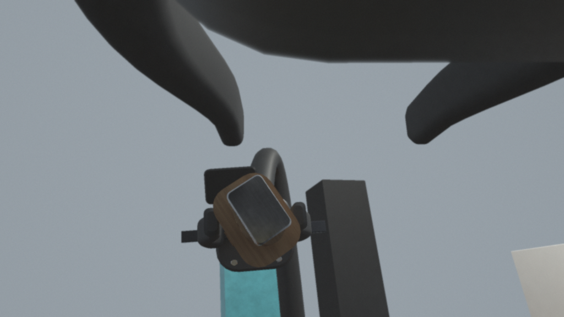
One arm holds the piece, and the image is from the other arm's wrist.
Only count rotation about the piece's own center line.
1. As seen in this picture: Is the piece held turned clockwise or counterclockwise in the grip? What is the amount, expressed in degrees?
Counterclockwise, 30.1°

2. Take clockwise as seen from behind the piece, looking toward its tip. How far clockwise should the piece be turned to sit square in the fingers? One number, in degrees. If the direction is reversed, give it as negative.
-30.1

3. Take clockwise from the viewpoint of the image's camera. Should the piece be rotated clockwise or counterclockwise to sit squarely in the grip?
Clockwise
